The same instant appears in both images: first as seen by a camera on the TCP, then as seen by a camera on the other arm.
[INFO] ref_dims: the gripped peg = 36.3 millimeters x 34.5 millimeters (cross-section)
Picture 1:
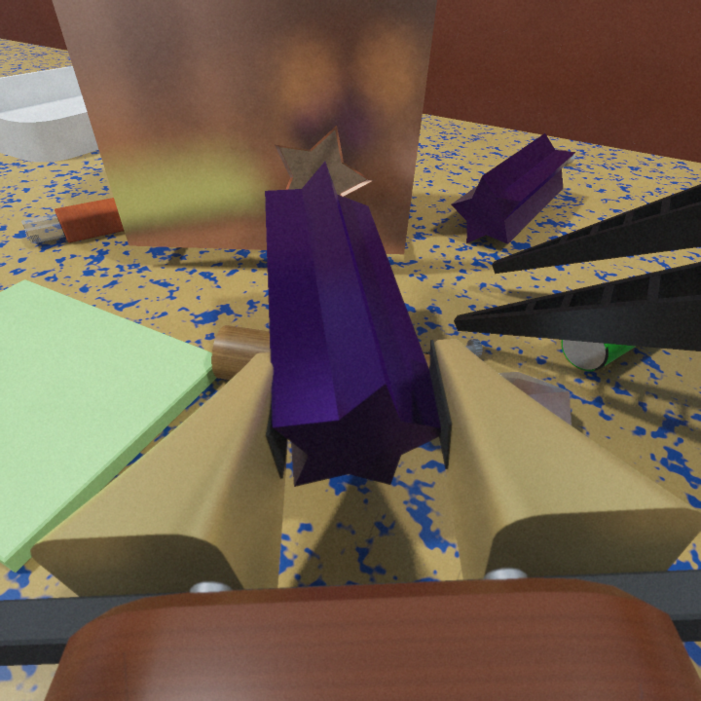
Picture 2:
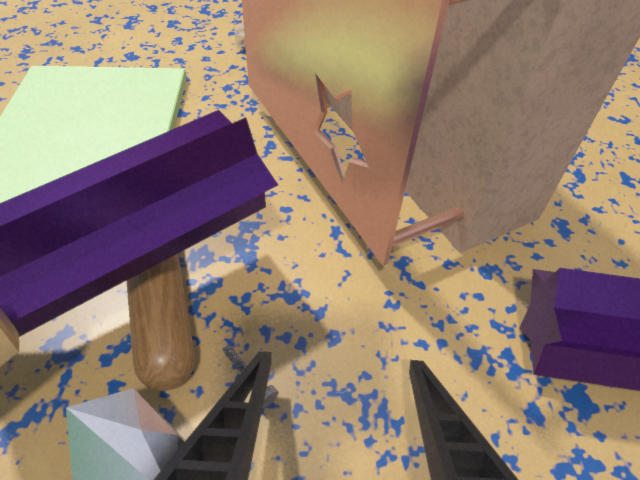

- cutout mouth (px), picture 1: (319, 178)
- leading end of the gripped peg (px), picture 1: (315, 214)
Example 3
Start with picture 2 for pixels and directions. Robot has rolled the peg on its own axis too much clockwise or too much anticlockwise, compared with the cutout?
anticlockwise
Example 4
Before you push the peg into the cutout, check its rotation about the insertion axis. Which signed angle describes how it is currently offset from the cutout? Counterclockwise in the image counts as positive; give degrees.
+7.5°
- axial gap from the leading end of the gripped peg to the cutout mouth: 33.7 mm
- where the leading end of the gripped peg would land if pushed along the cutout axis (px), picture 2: (336, 130)
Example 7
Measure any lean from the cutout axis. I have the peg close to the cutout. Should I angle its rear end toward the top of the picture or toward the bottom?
Top
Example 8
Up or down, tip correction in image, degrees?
Down 7.9°
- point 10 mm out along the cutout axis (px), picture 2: (311, 137)
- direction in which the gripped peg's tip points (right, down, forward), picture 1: [-0.15, -0.69, 0.70]
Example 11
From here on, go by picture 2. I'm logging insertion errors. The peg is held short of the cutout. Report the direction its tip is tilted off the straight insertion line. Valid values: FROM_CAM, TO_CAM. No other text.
FROM_CAM
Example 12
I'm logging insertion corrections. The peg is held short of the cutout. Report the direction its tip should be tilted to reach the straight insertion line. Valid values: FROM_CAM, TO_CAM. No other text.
TO_CAM
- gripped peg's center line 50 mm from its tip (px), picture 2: (102, 226)
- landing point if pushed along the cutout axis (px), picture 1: (319, 178)
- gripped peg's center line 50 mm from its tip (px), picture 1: (332, 301)
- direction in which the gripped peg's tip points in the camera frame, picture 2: [0.81, -0.47, 0.35]
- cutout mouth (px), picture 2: (336, 130)
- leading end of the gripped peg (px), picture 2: (247, 157)
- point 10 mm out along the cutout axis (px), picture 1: (318, 188)
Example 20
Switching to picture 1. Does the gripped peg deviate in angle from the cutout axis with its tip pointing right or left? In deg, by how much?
left, 8.6 deg
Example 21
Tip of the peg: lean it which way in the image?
Right
